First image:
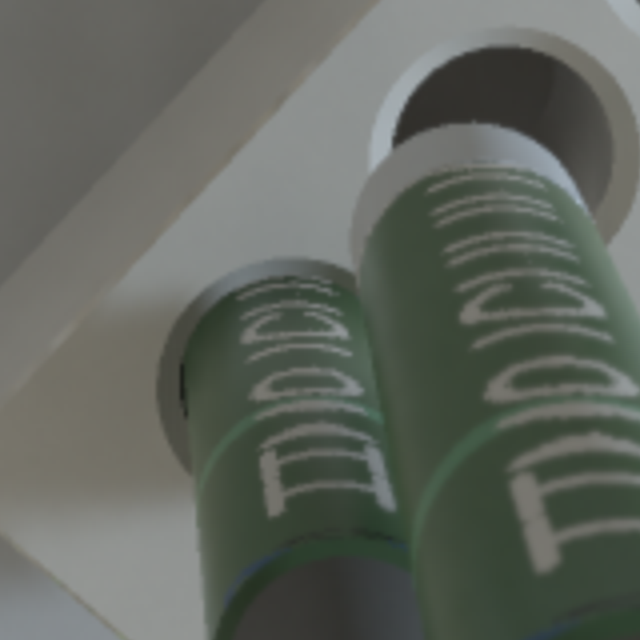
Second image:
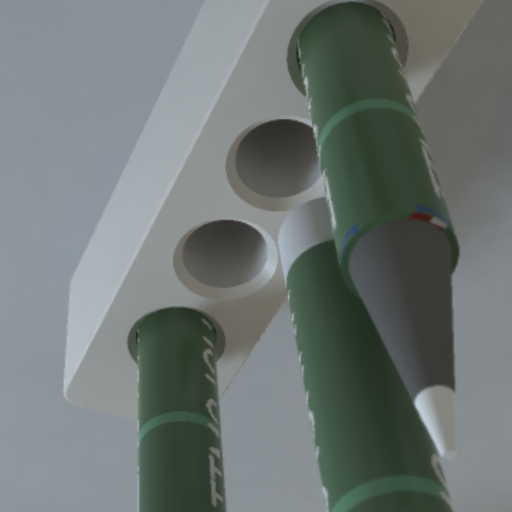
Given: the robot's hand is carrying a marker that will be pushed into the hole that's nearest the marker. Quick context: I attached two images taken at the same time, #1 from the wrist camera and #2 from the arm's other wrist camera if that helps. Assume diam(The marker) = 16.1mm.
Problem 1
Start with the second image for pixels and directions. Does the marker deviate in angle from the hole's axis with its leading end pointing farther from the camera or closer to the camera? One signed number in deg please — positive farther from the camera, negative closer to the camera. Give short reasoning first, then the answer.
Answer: If it were straight, the marker would be seen about 38° from end-on
It's seen about 38° from end-on
Its tail end leans 38 - 38 = 0°
=> 0
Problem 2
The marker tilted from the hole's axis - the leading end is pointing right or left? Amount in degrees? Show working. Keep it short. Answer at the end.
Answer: Leading end at (325, 233)
50 mm back along its center line: (376, 454)
If it were straight, that would be at (367, 458)
The difference has a component of 9.8 px right
At about 7.36 px/mm, that's 9.8 / 7.36 = 1.3 mm
Its tail end leans asin(1.3 / 50) = 1° that way, so its leading end points left
=> left, 1 deg
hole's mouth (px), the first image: (505, 160)
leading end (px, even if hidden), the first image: (467, 234)
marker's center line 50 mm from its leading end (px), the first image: (550, 479)
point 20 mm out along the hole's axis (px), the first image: (542, 226)
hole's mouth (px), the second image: (282, 165)
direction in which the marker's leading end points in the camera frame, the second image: [-0.09, -0.72, 0.69]
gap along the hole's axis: 22.3 mm
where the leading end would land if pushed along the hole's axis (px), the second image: (311, 157)
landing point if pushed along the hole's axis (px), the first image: (433, 160)
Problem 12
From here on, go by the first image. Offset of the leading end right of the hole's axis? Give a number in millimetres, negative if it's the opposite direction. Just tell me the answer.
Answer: -5.4
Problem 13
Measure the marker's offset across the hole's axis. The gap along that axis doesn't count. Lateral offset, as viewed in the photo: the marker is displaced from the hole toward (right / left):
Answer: Left
